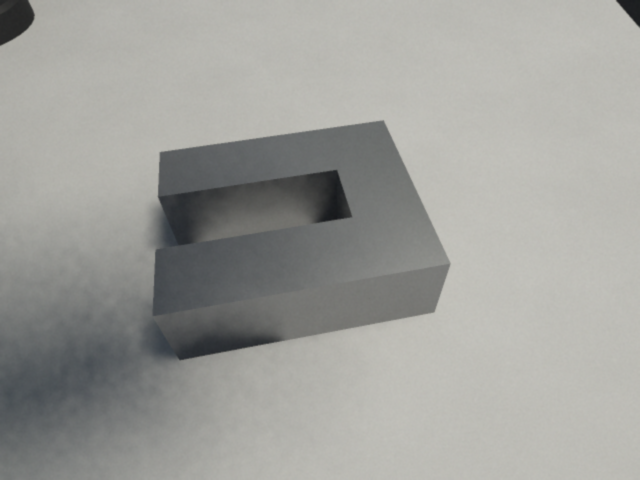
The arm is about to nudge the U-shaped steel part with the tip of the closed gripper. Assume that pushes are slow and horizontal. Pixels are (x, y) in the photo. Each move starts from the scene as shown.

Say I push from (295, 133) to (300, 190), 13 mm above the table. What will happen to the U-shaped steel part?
It slides along with almost no turn.

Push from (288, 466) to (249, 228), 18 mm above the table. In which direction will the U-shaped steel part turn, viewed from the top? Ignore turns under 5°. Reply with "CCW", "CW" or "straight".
CW

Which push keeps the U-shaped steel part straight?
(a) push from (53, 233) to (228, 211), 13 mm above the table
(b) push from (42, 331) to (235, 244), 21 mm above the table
(b)

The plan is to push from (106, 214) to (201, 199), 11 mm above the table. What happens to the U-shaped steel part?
It slides, and turns clockwise by about 10° (seen from above).

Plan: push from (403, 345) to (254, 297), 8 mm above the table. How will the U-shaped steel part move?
It slides, and turns clockwise by about 20° (seen from above).

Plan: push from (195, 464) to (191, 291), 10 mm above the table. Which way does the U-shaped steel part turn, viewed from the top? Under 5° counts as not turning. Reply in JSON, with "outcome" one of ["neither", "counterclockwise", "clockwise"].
{"outcome": "clockwise"}
